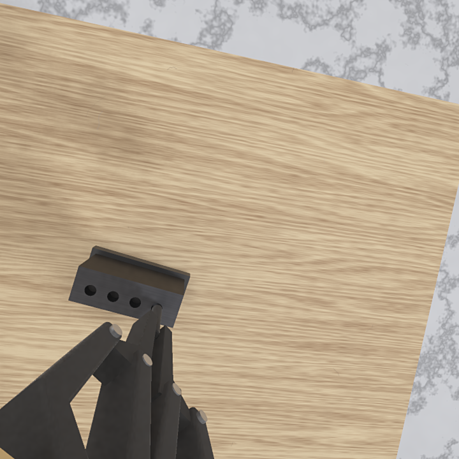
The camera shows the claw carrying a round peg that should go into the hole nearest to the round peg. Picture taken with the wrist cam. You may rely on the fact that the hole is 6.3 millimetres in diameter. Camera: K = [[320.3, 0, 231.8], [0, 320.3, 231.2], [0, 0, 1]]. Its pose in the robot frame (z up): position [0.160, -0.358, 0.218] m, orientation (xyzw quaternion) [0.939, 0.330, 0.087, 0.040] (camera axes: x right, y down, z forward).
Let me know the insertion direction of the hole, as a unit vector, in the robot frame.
[0.00, 0.00, -1.00]
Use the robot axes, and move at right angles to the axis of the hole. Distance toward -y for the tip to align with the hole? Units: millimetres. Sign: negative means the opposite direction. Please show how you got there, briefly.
Move to the right ≈ -0.4 mm, along [0.91, 0.41, 0.00]
Move away from the viewer ≈ 0.5 mm, along [0.41, -0.91, 0.00]
y: -0.4 × 0.41 + 0.5 × -0.91 = -0.6 mm
So: 0.6
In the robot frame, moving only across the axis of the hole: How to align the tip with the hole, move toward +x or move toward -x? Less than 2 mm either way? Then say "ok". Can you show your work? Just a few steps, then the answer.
Move to the right ≈ -0.4 mm, along [0.91, 0.41, 0.00]
Move away from the viewer ≈ 0.5 mm, along [0.41, -0.91, 0.00]
x: -0.4 × 0.91 + 0.5 × 0.41 = -0.2 mm
So: ok
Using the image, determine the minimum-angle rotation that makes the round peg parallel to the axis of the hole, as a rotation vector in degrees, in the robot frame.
[-1, -2, 0]
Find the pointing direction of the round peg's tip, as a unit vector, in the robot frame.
[-0.04, 0.01, -1.00]
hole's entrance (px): x=156, y=308
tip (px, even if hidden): x=157, y=309
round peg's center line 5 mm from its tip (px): x=156, y=312
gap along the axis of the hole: 2.1 mm
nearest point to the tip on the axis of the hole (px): x=156, y=309
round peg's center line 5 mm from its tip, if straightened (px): x=156, y=312
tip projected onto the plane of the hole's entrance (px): x=157, y=307
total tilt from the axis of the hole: 3°
